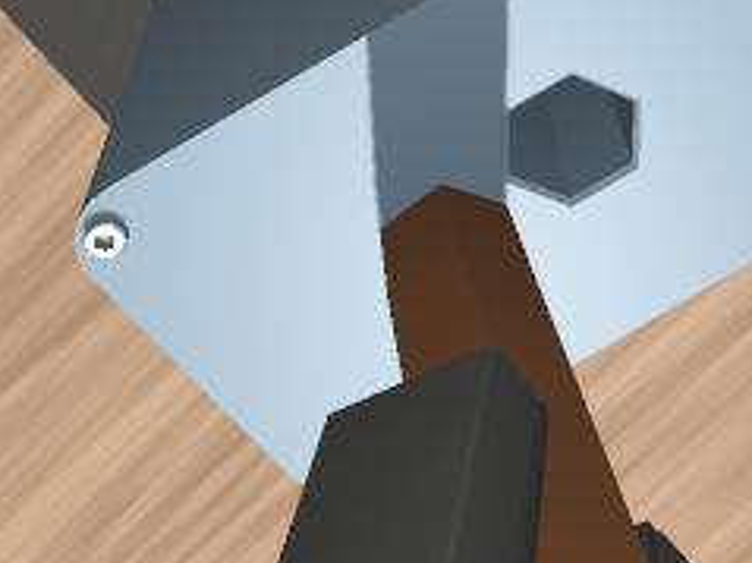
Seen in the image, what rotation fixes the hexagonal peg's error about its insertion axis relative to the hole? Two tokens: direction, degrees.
clockwise 3
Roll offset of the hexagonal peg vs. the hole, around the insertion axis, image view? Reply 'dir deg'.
ccw 3
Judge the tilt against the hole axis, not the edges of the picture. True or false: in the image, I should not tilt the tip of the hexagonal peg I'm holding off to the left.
True
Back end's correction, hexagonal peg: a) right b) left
b
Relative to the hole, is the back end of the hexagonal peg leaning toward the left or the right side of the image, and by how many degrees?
Toward the right side, 6 degrees
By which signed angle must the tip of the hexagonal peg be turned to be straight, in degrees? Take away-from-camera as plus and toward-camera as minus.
-8°
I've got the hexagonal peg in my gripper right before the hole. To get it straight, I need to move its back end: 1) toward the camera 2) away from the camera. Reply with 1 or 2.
2
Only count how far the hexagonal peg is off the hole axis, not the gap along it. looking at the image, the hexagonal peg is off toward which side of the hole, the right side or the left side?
the left side
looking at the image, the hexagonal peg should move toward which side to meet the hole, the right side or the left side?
the right side
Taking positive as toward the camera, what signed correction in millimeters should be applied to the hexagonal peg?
+9.9 mm
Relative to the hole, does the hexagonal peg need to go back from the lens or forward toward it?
Forward toward the lens, 9.9 mm.
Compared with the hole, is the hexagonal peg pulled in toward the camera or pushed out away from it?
Pushed out
